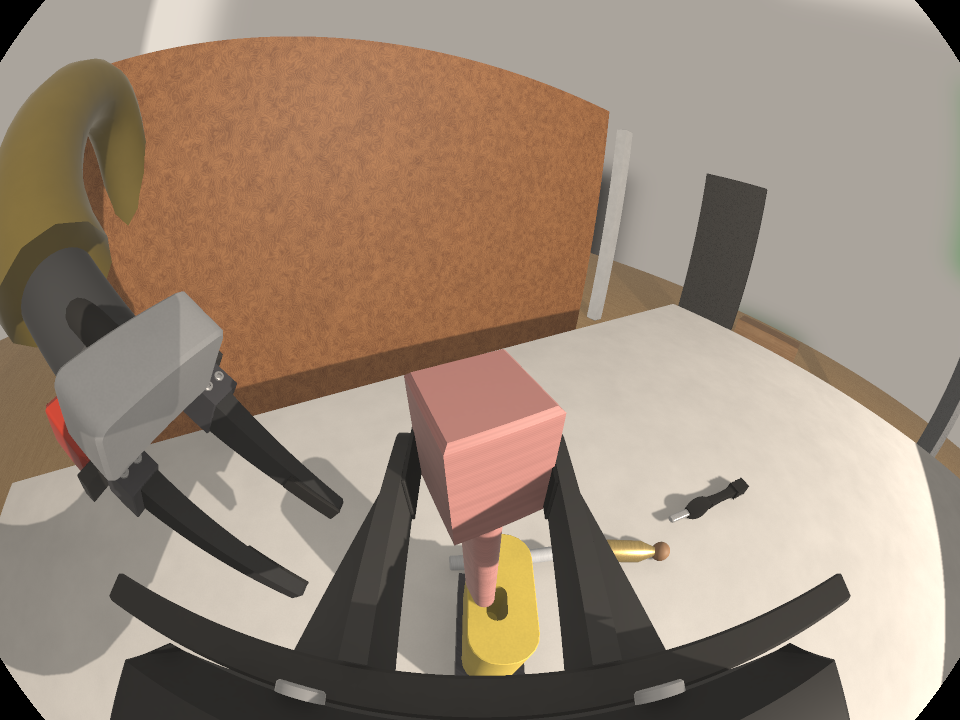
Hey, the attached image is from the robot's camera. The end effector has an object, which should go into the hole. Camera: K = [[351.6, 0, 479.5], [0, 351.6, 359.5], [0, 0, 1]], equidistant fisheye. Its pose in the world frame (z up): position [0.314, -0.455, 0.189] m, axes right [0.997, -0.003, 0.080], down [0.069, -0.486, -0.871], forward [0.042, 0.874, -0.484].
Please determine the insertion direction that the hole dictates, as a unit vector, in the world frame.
[0.00, 0.00, -1.00]
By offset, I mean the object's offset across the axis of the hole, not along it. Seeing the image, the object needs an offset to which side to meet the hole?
The right
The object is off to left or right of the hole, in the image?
Left
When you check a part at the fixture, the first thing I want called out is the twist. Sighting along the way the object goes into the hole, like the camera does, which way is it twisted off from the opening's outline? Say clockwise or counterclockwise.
counterclockwise
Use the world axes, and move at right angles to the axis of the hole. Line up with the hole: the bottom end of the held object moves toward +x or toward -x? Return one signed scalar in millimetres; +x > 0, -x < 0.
5.8
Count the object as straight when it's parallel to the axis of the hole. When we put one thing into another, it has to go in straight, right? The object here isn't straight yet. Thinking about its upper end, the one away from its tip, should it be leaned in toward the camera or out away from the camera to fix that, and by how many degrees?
Out away from the camera, 6 degrees.
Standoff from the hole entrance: 0.7 mm
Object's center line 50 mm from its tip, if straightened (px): [496, 509]
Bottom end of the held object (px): [479, 590]
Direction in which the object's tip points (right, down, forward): [0.00, 0.83, 0.55]
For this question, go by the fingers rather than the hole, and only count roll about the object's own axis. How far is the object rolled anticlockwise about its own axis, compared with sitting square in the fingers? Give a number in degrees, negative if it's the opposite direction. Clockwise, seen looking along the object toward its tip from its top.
25
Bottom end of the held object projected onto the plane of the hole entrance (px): [479, 591]
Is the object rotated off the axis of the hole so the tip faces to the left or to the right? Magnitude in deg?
Right, 3 degrees
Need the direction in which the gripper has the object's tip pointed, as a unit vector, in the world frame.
[0.08, 0.08, -0.99]
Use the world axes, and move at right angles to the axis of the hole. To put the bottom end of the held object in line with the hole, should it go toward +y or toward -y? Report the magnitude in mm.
-y, 4.6 mm
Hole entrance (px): [497, 602]
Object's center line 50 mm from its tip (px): [479, 522]
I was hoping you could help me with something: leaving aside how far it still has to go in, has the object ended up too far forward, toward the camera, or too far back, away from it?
back
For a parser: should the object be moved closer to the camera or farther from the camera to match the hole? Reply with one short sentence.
It should be moved closer to the camera.
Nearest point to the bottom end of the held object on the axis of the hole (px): [497, 602]
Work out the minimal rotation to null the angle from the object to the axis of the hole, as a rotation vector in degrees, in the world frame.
[-5, 5, 0]
